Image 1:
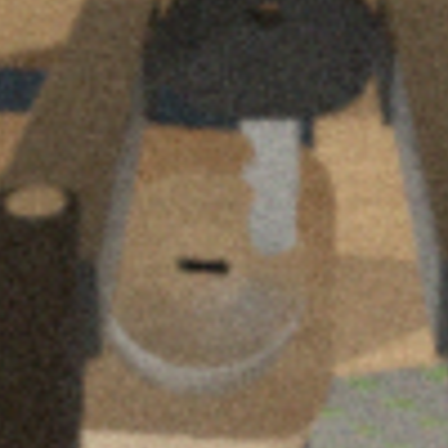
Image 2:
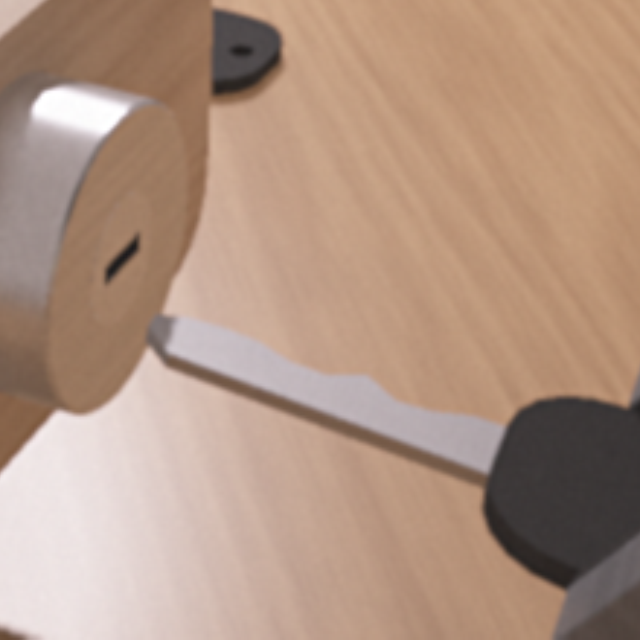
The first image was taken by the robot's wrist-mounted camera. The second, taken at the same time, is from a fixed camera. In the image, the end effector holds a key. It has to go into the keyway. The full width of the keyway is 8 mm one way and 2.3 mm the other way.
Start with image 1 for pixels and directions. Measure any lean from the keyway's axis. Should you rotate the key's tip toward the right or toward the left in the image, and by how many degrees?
Toward the left, 7°

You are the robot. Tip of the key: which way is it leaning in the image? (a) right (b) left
a

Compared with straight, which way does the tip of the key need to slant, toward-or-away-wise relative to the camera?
Away from the camera

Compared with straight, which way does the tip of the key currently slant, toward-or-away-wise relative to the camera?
Toward the camera

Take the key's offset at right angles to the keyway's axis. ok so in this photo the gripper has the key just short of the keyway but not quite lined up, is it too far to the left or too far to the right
too far to the right

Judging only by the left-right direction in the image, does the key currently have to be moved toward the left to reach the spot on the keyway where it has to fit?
Yes

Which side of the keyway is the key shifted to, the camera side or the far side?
The far side, 1.8 mm.
